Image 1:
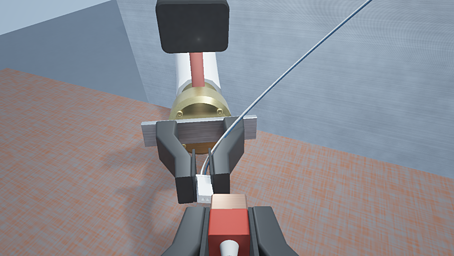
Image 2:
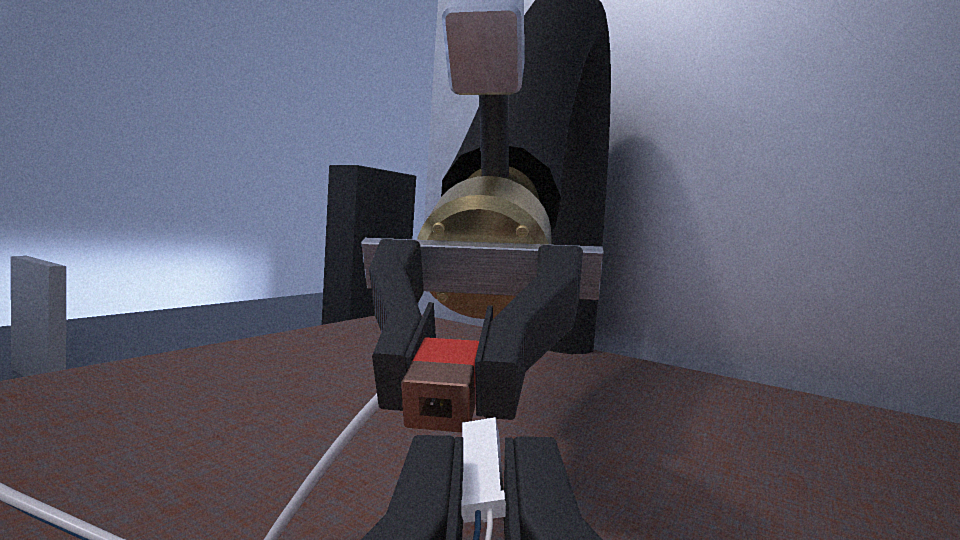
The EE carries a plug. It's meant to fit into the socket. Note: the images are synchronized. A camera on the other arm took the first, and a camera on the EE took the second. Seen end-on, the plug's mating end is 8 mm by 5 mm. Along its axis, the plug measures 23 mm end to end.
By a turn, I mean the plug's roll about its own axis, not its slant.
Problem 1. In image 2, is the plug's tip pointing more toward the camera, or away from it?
away
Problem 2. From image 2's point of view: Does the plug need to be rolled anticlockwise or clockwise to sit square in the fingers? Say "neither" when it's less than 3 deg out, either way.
clockwise
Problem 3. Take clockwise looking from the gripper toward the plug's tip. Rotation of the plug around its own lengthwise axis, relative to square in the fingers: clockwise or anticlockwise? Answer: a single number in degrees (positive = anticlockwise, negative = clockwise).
11.2
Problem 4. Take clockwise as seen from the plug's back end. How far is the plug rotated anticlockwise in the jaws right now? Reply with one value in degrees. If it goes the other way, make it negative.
11.2
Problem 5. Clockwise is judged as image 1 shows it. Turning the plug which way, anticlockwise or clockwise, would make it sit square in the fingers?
anticlockwise
